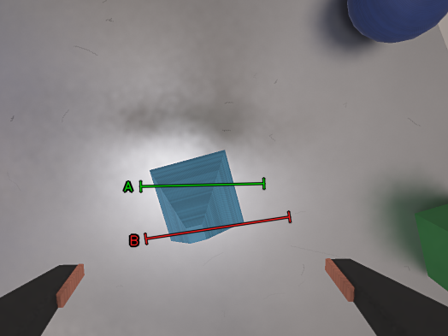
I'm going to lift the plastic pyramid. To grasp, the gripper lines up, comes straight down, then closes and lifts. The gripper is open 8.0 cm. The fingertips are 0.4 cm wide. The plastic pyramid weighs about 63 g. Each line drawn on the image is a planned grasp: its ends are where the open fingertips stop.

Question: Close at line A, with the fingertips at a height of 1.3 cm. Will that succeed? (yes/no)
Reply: yes
